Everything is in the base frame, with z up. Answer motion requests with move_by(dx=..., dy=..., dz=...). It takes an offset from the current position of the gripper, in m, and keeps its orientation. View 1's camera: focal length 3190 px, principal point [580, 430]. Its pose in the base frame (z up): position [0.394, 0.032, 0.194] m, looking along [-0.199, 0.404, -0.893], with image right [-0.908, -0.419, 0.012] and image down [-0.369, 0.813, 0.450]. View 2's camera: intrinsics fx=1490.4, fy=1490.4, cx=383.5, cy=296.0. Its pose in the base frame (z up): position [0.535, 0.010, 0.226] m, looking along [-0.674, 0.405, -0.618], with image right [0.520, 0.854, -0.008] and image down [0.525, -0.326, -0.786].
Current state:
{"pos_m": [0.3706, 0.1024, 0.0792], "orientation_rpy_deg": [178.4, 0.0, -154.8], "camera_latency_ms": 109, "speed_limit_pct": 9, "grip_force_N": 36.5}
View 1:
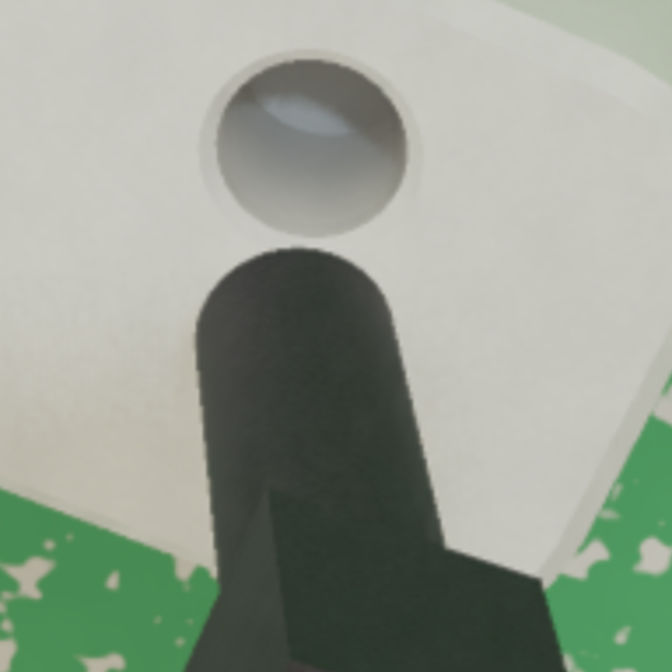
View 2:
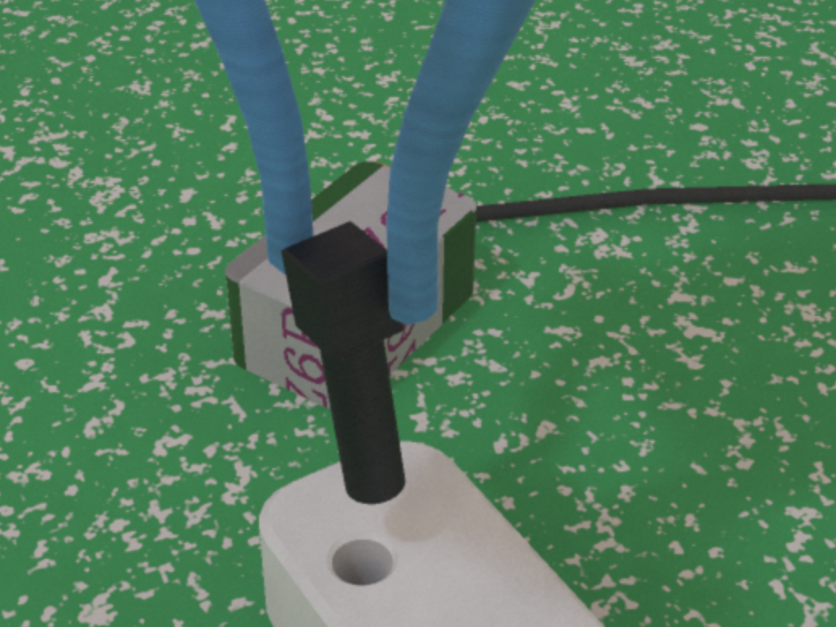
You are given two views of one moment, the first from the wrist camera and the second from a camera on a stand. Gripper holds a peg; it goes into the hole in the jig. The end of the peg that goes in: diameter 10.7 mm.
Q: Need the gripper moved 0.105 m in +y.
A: move_by(dx=0.0000, dy=0.1050, dz=0.0000)
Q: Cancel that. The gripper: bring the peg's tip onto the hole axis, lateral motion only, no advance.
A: move_by(dx=0.0018, dy=-0.0040, dz=0.0000)
